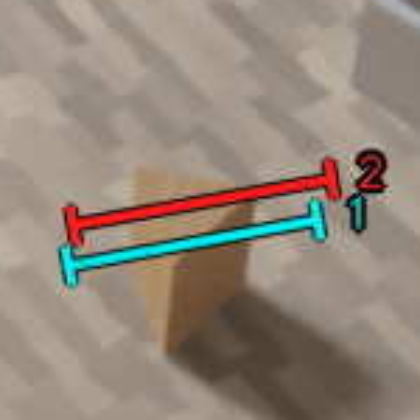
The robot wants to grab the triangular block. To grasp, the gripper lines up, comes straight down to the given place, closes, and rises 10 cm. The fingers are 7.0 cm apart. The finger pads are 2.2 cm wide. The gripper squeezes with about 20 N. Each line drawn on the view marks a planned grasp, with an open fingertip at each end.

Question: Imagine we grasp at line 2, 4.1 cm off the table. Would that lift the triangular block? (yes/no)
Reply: no
